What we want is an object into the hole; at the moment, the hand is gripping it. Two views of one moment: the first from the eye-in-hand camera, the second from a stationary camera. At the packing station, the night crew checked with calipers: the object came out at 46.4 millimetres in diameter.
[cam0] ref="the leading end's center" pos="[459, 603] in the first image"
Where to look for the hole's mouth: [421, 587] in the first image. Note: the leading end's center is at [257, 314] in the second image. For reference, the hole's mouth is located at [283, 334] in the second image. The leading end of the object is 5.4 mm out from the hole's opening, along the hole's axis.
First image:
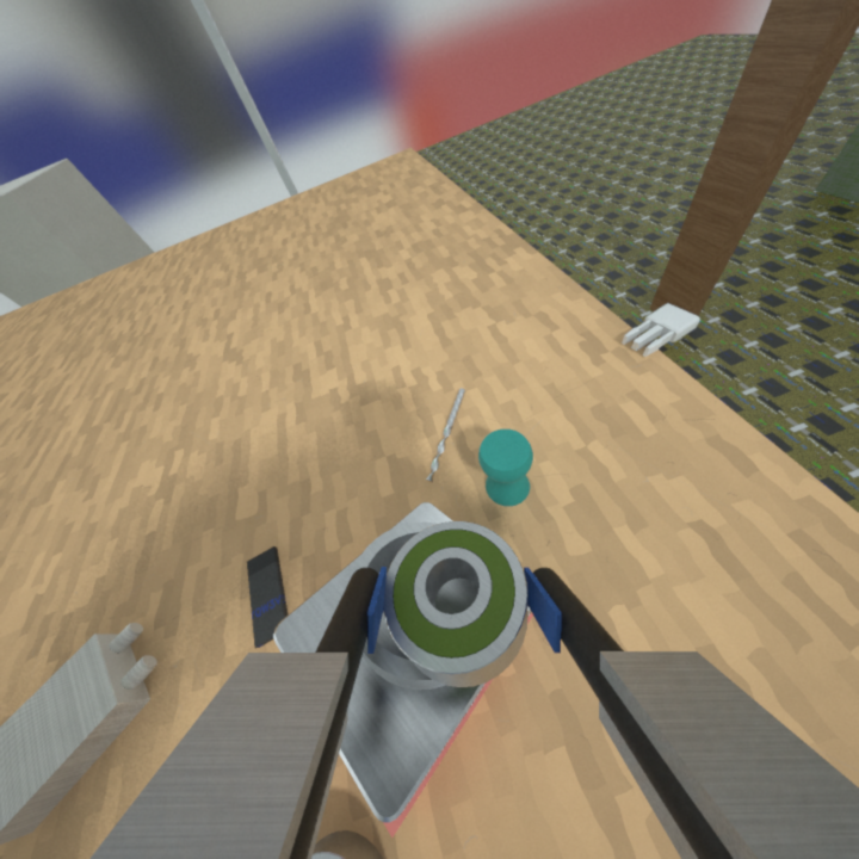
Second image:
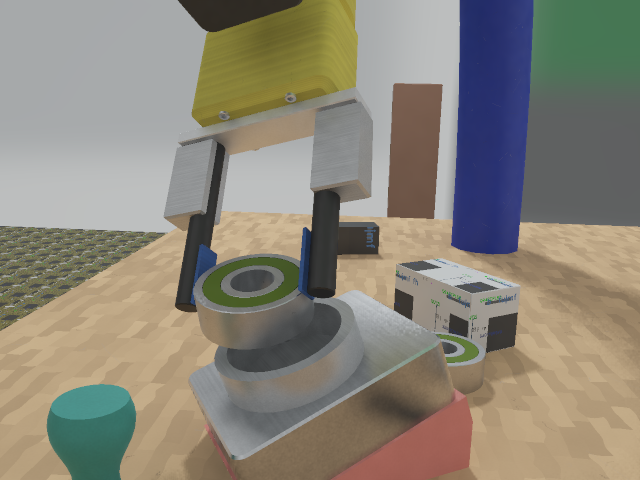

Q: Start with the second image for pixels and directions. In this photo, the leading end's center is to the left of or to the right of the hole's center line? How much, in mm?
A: Left, 7 mm

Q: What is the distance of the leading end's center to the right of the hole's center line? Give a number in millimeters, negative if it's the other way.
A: -7

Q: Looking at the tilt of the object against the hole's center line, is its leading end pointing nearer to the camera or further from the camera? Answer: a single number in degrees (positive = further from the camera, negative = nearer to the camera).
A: 8

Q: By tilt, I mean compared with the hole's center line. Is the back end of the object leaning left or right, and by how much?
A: Right, 11°

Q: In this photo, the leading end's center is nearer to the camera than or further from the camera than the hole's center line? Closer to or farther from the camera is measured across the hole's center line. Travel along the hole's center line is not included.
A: Further
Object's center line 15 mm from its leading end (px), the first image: [452, 585]
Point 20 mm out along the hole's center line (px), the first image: [421, 561]
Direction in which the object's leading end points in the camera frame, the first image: [0.21, 0.74, 0.63]
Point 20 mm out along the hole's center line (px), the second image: [266, 290]
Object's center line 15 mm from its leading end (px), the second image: [252, 282]
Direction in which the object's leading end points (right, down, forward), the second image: [0.08, 0.90, 0.43]
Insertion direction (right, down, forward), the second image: [0.30, 0.89, 0.35]
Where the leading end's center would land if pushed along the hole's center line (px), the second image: [262, 326]
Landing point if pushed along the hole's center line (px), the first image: [458, 609]
